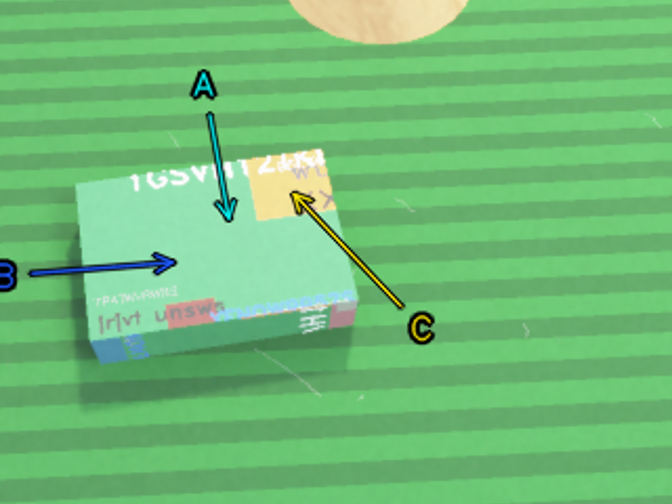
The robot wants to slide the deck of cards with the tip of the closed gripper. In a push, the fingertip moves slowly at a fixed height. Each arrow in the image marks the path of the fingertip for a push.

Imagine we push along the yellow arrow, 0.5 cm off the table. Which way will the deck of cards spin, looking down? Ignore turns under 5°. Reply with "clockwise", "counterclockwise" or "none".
counterclockwise
